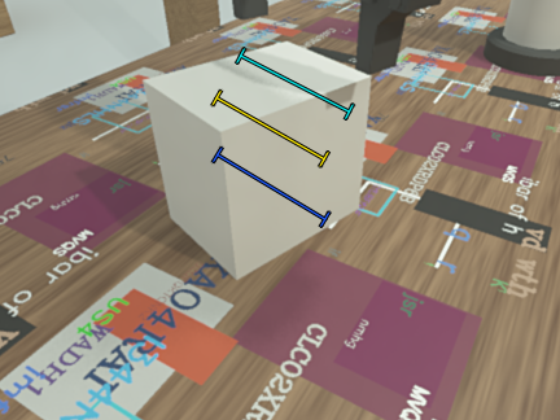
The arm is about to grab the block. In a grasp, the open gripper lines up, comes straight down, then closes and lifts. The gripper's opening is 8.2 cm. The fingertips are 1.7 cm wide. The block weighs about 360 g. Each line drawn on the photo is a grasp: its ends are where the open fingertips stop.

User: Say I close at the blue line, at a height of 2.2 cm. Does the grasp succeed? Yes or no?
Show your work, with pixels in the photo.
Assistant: Open fingertips: (217, 154) and (324, 219)
Way in: clear.
The fingers overlap it by 5.7 cm from their tips.
Width at the pads: 6.6 cm
Once gripped, the pads press on it about 10° from head-on.
Weight: about 360 g
Center of mass: (263, 151), 0.2 cm horizontally from the middle of where it's gripped
The pads can hold that.
Answer: Yes
